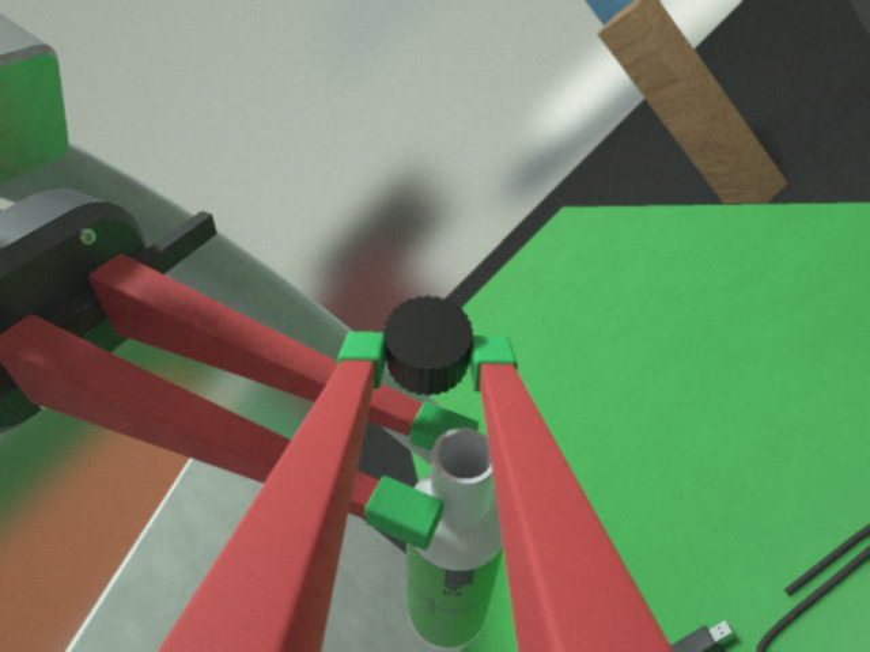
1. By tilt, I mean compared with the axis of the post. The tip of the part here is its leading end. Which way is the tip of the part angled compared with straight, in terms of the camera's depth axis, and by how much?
Away from the camera, 11°

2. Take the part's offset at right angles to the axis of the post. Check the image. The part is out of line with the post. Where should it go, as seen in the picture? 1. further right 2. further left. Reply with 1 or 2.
1

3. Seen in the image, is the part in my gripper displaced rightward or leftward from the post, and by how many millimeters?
Leftward, 10.5 mm

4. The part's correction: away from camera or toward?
Toward the camera.
